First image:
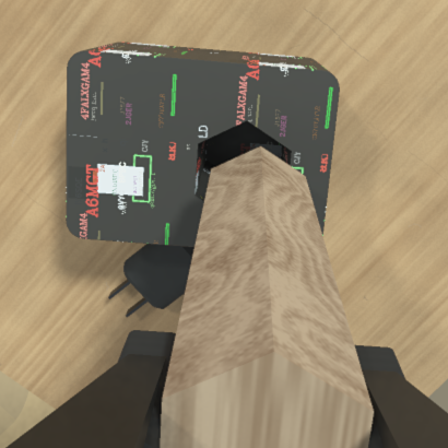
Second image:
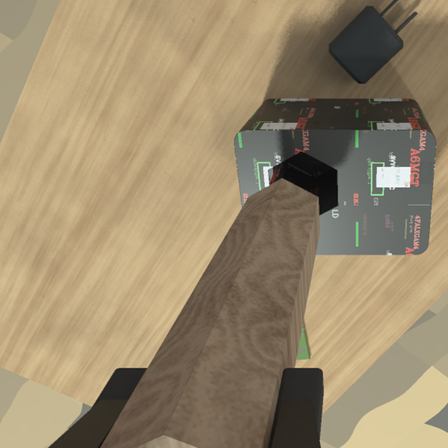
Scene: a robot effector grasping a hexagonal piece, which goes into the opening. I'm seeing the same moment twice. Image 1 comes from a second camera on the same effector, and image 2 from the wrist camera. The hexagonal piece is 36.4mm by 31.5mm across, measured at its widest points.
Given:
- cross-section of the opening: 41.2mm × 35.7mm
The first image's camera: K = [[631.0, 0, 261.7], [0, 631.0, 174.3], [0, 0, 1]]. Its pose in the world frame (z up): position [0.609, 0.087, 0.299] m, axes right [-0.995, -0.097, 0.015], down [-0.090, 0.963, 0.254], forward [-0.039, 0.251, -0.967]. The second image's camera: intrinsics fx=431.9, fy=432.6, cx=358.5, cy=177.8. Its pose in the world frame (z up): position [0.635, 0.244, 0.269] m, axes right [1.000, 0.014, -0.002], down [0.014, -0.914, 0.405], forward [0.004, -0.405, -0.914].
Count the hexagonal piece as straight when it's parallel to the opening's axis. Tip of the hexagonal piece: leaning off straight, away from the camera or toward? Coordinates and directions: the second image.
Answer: Away

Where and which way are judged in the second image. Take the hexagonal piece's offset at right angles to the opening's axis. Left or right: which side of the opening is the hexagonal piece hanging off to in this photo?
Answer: left

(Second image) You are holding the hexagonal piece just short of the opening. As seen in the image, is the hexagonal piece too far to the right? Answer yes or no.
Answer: No

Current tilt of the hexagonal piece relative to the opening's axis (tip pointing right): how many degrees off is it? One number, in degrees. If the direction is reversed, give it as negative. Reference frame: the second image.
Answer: 0.9

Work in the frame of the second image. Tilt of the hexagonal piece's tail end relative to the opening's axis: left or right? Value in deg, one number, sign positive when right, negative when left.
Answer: -0.9

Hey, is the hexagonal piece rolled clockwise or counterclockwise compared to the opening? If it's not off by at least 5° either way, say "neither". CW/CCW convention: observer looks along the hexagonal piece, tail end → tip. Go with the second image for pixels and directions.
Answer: neither

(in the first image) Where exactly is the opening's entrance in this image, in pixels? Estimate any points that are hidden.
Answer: [242, 173]

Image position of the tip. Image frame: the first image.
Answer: [256, 198]

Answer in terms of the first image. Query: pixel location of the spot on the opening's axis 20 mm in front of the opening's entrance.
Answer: [242, 187]

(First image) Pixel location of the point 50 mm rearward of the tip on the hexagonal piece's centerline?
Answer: [258, 259]

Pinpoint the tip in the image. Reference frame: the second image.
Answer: [284, 215]

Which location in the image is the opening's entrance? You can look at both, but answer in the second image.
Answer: [303, 188]

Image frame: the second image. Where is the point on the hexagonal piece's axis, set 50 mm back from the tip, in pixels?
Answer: [260, 280]

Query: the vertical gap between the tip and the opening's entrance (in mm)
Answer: 30.1 mm

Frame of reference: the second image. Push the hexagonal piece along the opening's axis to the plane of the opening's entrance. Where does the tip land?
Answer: [293, 187]

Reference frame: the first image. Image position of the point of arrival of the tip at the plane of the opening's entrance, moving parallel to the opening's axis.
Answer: [255, 175]

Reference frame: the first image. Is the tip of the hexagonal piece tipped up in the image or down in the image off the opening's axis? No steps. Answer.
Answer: up

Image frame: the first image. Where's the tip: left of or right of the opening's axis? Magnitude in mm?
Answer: right, 5.0 mm

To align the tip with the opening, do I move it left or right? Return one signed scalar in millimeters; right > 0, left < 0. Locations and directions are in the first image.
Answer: -5.0
